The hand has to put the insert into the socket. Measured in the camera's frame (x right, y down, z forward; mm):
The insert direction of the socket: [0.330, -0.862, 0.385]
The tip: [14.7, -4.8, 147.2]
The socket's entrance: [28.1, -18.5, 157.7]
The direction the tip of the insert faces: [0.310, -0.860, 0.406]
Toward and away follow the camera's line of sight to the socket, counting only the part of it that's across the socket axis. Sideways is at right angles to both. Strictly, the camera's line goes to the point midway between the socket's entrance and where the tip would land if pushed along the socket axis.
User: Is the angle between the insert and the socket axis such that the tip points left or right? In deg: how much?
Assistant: 1° left
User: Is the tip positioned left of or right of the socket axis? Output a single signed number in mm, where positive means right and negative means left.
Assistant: -7
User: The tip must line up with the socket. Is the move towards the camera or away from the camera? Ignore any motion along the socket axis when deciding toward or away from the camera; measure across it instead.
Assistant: away
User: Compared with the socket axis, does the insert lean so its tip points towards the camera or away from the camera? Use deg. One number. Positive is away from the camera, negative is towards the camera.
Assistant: +1
